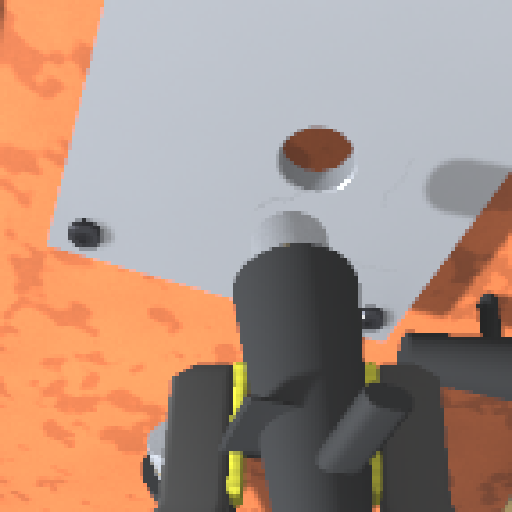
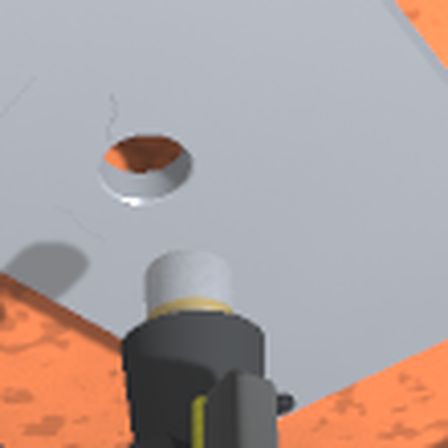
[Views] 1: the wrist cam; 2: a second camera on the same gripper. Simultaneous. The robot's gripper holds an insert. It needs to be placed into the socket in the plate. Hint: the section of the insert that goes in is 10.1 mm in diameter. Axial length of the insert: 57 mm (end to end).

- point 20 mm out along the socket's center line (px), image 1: (317, 254)
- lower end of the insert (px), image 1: (289, 238)
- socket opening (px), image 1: (317, 161)
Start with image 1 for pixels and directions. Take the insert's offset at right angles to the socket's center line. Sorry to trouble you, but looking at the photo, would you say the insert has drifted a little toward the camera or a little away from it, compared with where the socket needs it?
toward
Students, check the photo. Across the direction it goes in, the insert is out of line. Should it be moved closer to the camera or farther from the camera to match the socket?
Farther
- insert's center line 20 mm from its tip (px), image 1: (303, 351)
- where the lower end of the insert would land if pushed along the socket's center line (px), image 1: (291, 152)
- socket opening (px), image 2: (146, 170)
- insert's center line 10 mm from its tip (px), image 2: (193, 348)
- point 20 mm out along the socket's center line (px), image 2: (161, 296)
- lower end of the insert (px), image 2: (187, 272)
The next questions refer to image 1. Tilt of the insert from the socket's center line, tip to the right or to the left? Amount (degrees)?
6 degrees left
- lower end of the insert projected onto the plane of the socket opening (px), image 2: (171, 153)
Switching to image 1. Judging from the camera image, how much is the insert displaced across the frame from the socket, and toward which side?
4 mm toward the left
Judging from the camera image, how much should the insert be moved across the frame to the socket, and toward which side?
4 mm toward the right
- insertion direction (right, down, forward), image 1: [0.00, -0.79, 0.62]
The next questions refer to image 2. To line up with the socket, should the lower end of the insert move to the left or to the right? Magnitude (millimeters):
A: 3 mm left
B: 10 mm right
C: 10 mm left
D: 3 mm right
A
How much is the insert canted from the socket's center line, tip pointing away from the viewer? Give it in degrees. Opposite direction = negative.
-5
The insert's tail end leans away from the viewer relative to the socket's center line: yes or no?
yes
